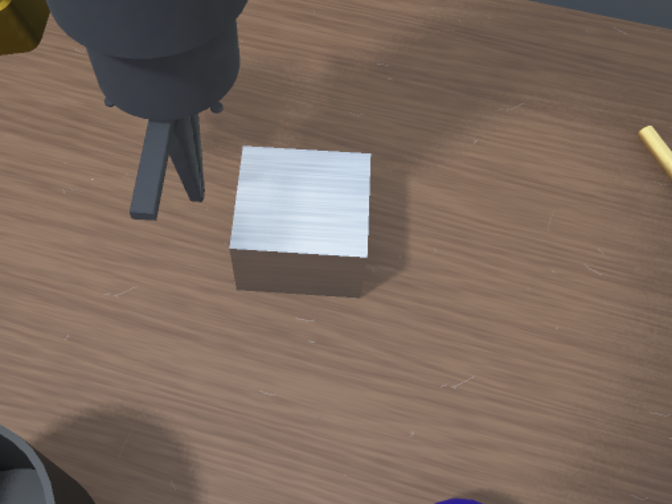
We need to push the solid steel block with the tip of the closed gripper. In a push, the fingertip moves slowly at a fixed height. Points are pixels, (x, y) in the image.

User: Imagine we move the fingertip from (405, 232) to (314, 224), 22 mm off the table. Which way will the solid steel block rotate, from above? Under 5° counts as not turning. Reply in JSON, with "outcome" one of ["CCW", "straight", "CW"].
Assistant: {"outcome": "straight"}
